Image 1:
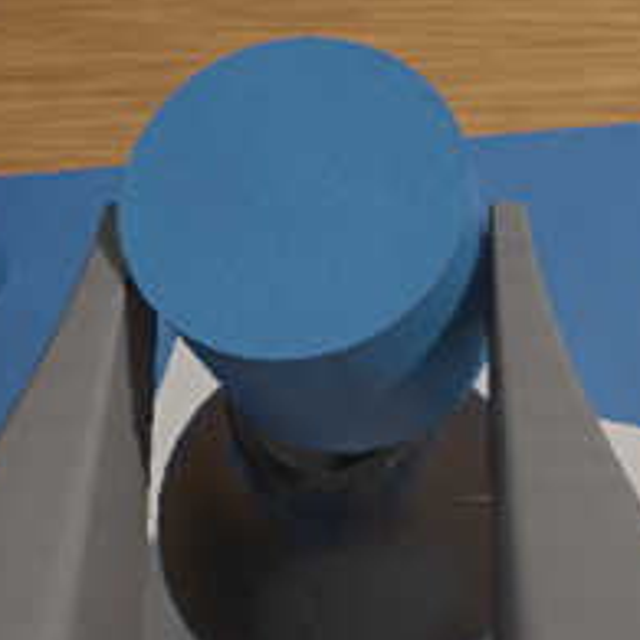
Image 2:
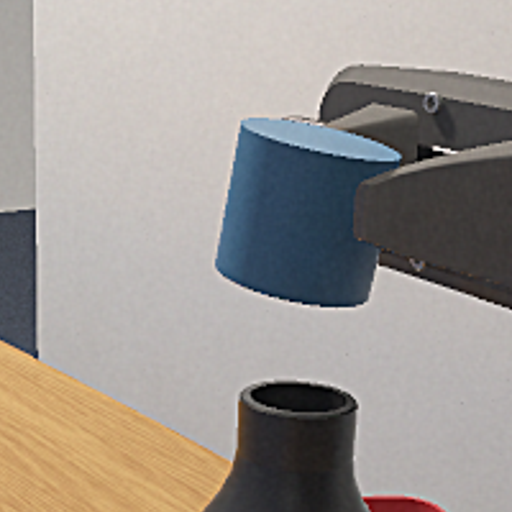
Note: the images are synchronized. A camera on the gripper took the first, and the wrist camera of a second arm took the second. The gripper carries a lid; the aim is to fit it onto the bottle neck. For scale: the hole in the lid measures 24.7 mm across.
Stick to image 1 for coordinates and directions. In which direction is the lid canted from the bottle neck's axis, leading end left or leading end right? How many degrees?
right, 8°
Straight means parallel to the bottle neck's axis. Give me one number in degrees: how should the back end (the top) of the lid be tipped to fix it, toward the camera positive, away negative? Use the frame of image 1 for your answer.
-4°
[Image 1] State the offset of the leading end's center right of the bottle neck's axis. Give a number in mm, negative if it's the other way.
4.1
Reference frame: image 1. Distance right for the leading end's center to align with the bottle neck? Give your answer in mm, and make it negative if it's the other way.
-4.1
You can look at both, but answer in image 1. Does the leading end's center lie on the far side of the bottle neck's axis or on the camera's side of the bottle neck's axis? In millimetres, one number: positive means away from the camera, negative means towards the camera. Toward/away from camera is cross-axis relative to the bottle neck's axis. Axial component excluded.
-0.7
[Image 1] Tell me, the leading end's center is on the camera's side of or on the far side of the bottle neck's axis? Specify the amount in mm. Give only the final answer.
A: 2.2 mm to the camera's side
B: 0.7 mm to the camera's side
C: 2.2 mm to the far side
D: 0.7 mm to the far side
B
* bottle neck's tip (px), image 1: (325, 394)
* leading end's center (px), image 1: (352, 310)
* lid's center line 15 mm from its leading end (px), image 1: (323, 252)
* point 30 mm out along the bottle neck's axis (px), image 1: (305, 273)
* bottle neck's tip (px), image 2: (298, 397)
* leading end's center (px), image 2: (291, 280)
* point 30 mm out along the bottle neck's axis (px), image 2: (307, 243)
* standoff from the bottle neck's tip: 22.0 mm
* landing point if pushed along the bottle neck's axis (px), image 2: (285, 391)
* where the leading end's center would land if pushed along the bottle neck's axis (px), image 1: (361, 395)
